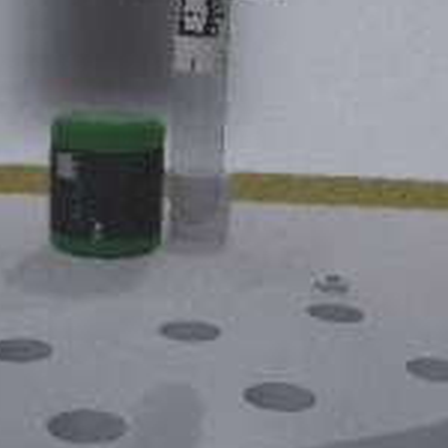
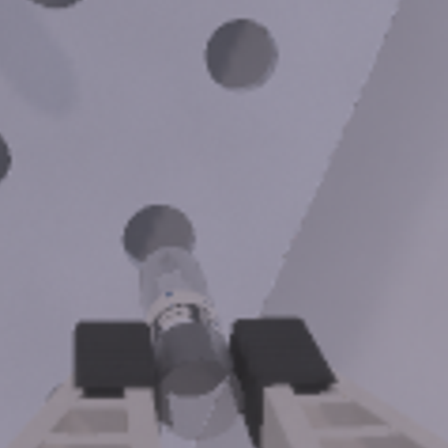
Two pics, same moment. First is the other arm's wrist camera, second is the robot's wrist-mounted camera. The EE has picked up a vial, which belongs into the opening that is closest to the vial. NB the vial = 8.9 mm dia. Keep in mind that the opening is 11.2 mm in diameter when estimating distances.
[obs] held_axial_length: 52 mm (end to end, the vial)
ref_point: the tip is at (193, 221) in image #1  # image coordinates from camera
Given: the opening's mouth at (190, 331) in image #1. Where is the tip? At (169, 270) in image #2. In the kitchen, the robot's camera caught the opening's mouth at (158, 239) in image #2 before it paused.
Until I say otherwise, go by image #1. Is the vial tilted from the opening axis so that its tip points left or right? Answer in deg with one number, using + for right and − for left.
0
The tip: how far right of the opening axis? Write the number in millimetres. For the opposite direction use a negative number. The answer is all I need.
-0.4
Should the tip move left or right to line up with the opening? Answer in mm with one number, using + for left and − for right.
-0.4
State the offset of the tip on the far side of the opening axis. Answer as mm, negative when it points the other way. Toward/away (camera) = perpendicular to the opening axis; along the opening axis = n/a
0.0
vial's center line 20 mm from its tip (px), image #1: (199, 105)
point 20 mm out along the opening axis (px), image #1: (195, 220)
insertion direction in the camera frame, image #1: [-0.03, 0.96, 0.28]
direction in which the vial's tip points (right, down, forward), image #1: [-0.03, 0.96, 0.28]
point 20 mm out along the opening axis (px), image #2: (167, 273)
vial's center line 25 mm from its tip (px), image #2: (181, 323)
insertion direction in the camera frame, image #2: [0.00, 0.00, 1.00]
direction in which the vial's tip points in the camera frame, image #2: [0.01, 0.00, 1.00]
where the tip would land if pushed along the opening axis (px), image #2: (160, 238)
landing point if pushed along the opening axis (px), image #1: (187, 330)
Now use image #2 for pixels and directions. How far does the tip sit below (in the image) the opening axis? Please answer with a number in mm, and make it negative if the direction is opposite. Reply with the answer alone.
-0.2
